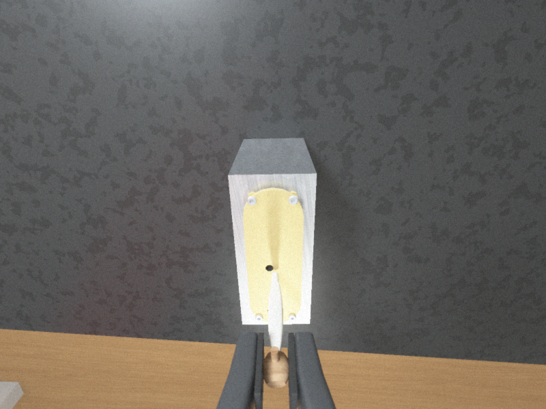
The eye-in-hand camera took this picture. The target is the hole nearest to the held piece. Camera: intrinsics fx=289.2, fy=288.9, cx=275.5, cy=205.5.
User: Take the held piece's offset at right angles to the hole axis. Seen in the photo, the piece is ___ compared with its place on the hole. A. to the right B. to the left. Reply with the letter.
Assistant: A

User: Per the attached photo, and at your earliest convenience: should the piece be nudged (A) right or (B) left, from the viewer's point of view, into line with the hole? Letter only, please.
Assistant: B

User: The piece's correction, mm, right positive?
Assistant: -3.4 mm

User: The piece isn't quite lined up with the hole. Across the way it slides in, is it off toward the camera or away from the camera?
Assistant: away

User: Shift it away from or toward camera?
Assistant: Toward
